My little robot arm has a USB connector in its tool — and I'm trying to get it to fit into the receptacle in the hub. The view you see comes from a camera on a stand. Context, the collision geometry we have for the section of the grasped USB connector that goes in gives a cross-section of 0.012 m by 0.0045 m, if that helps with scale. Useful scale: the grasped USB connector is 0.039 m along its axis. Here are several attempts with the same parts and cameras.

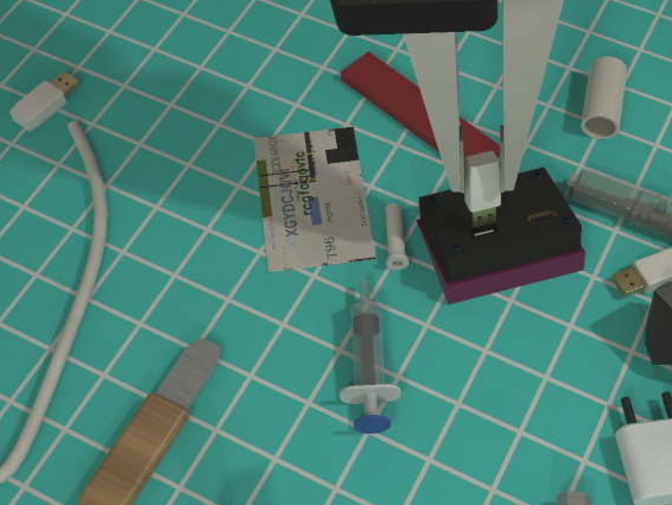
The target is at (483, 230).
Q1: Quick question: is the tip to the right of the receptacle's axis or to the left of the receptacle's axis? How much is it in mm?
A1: 0.0 mm
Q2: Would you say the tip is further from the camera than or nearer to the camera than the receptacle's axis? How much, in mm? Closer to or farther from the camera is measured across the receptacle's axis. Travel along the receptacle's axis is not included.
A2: further, 0.1 mm
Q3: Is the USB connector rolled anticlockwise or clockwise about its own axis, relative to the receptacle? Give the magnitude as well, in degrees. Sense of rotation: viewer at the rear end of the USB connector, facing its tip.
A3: 0°
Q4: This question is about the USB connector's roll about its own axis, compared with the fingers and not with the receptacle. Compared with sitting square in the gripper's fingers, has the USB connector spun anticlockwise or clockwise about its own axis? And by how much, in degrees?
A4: anticlockwise, 20°
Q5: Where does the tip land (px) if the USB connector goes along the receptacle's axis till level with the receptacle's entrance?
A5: (483, 230)

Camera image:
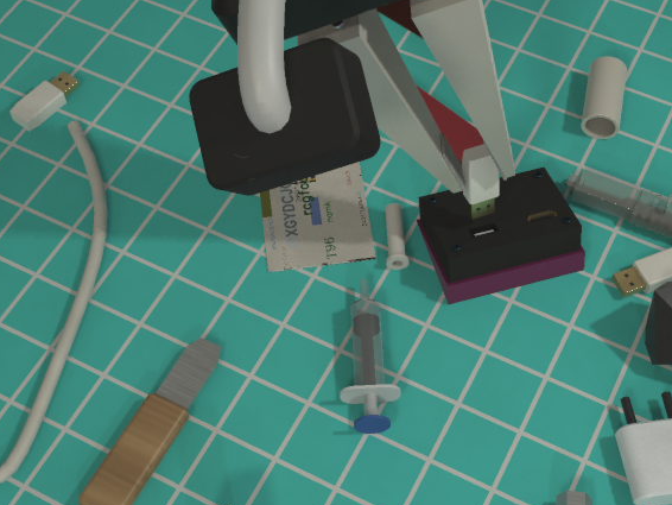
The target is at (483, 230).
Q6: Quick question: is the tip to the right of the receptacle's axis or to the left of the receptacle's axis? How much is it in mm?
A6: left, 0.7 mm
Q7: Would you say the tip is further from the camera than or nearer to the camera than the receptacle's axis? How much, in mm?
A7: further, 1.4 mm
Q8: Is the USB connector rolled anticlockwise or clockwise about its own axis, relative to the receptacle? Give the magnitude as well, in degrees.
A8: anticlockwise, 4°
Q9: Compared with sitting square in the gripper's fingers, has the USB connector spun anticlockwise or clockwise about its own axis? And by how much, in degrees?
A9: anticlockwise, 21°
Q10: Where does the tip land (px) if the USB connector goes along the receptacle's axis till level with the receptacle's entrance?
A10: (481, 228)

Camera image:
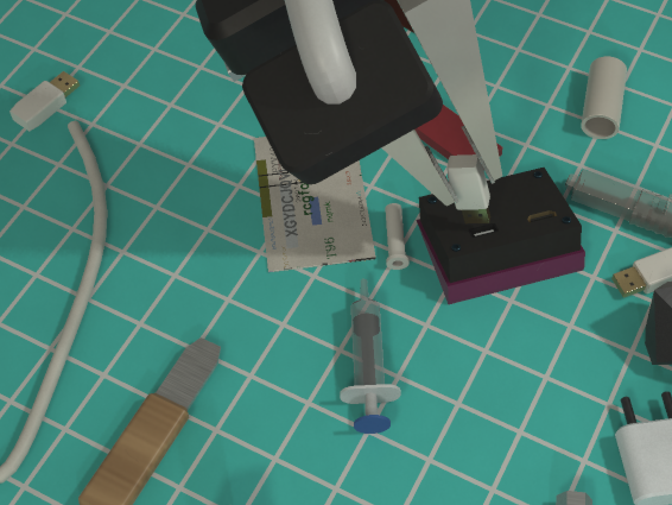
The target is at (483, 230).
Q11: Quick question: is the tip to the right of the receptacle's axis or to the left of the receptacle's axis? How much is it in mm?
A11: left, 2.5 mm
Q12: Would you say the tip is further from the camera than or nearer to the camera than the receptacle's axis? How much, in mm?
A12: nearer, 0.9 mm
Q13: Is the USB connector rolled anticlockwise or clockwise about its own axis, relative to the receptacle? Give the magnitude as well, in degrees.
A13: clockwise, 28°
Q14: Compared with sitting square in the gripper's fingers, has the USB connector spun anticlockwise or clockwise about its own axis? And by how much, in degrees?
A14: clockwise, 28°
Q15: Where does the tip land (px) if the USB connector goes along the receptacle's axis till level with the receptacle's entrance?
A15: (478, 231)

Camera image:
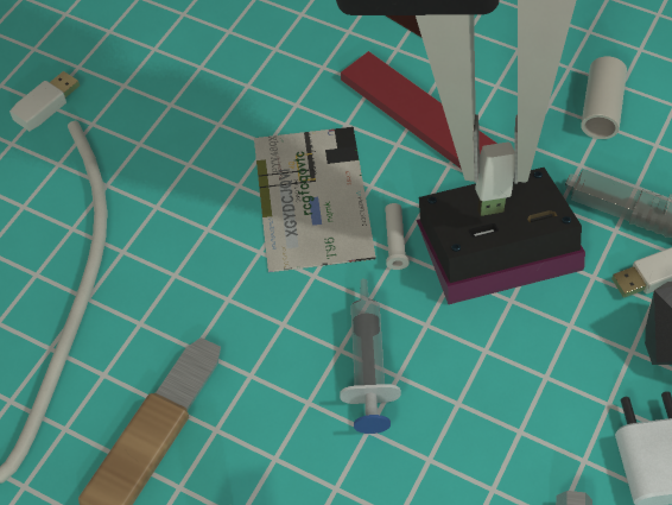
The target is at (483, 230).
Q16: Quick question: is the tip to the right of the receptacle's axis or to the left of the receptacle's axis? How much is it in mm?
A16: right, 3.6 mm
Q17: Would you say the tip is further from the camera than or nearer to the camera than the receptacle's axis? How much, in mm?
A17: further, 1.1 mm
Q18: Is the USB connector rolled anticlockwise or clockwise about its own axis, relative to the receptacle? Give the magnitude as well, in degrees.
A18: clockwise, 1°
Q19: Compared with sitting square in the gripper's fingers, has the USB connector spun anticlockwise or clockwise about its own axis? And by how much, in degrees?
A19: anticlockwise, 22°
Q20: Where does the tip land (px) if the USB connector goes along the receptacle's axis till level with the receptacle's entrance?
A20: (490, 228)

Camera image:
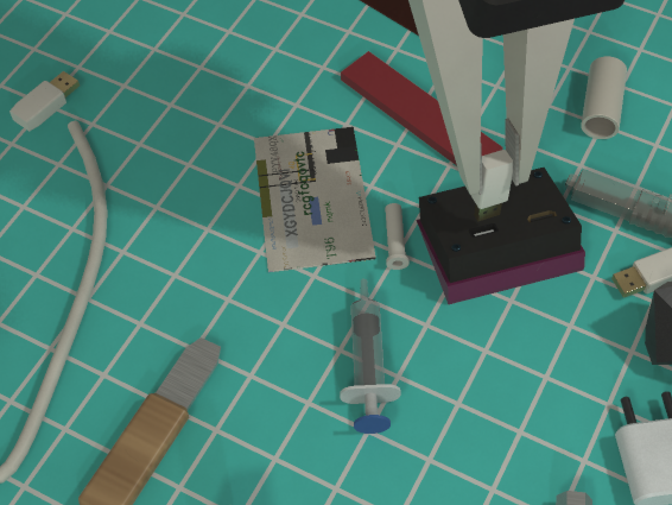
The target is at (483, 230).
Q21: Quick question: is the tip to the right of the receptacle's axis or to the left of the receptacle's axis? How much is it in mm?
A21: right, 1.7 mm
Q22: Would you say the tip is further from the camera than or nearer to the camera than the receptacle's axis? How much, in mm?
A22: nearer, 1.3 mm
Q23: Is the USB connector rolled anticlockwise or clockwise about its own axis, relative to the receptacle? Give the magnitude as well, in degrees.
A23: anticlockwise, 7°
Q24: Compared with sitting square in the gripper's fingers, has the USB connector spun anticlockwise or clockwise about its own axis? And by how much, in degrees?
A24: anticlockwise, 7°
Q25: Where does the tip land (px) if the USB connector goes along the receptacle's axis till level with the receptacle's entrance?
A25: (487, 232)

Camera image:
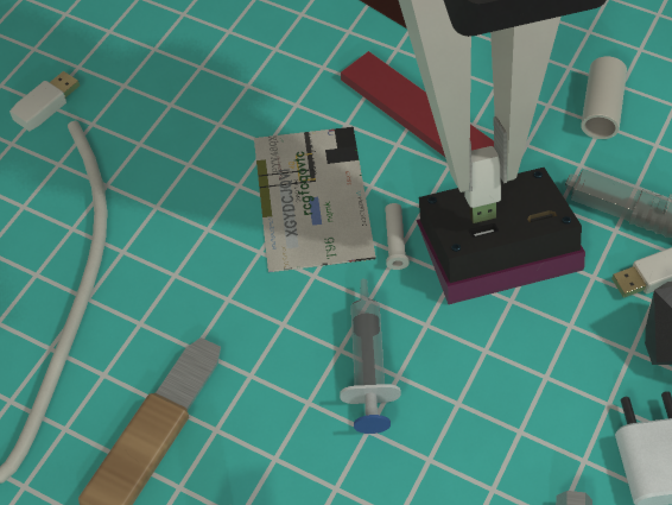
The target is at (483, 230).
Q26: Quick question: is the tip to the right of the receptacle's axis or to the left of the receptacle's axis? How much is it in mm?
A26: 0.0 mm
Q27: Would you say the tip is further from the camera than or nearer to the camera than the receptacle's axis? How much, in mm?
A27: 0.0 mm
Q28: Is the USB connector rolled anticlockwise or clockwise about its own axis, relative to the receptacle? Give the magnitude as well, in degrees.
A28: 0°
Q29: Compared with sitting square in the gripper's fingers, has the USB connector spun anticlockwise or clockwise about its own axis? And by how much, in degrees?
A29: 0°
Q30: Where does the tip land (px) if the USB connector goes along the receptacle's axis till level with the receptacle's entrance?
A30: (483, 230)

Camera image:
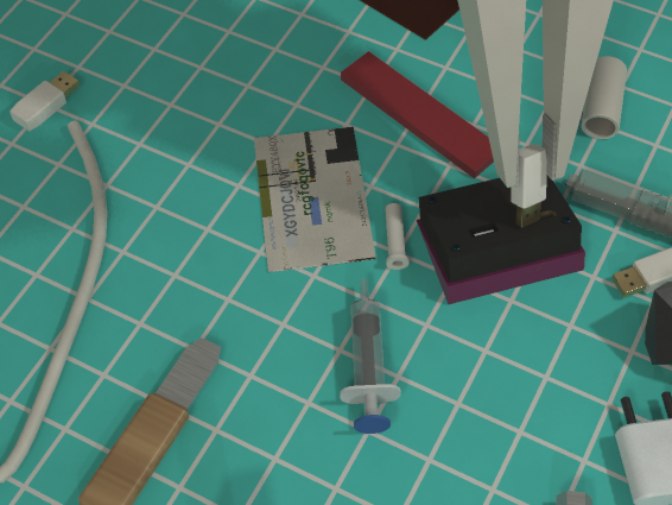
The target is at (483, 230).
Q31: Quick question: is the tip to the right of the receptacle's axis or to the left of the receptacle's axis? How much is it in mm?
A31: right, 21.4 mm
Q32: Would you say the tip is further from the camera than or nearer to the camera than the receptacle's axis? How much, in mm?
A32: further, 4.5 mm
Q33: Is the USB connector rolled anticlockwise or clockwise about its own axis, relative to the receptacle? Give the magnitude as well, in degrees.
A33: anticlockwise, 21°
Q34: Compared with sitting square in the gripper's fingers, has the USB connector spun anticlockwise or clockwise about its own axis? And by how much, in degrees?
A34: anticlockwise, 21°
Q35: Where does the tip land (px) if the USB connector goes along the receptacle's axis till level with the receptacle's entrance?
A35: (528, 224)

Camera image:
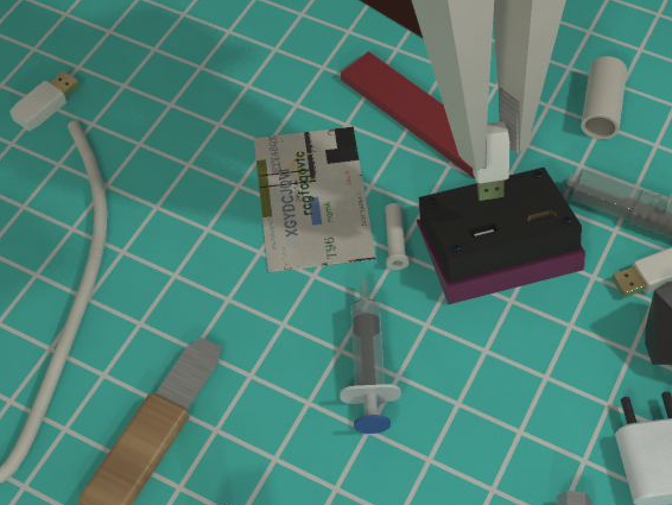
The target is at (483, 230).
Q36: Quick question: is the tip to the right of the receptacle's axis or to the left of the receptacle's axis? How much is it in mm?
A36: right, 3.6 mm
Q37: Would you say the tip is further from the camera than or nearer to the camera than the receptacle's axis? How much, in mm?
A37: further, 1.8 mm
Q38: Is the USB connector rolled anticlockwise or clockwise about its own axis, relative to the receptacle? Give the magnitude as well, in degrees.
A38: clockwise, 5°
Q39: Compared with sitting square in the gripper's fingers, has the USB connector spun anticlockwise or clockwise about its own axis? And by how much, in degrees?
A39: clockwise, 21°
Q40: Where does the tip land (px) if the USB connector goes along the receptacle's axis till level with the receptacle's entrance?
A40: (490, 227)
